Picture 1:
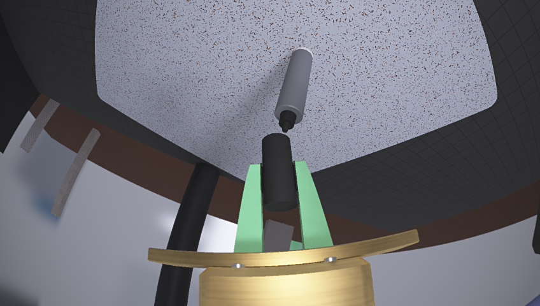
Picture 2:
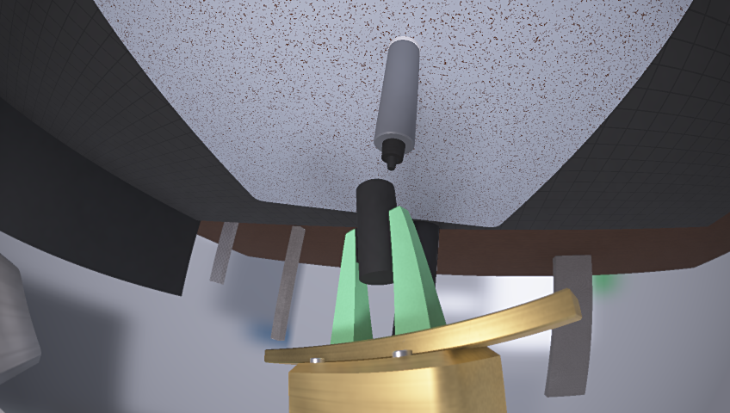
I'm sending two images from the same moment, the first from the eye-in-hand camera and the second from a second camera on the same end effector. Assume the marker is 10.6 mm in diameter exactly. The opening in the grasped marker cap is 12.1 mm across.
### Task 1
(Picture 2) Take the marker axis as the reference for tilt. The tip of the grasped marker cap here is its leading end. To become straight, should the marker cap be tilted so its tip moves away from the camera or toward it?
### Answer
It should be tilted so its tip moves toward the camera.
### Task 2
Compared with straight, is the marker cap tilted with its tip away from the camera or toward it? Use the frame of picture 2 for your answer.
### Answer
It's tilted with its tip away from the camera.
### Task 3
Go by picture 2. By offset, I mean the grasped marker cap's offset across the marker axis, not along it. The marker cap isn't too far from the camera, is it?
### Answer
No, it isn't.
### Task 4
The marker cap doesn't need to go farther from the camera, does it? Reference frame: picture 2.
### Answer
Yes, it does.
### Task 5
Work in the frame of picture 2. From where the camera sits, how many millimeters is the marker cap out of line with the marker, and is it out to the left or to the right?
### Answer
5.3 mm, to the left
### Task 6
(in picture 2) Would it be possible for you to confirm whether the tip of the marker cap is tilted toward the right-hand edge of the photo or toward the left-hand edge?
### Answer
It is tilted toward the left-hand edge.
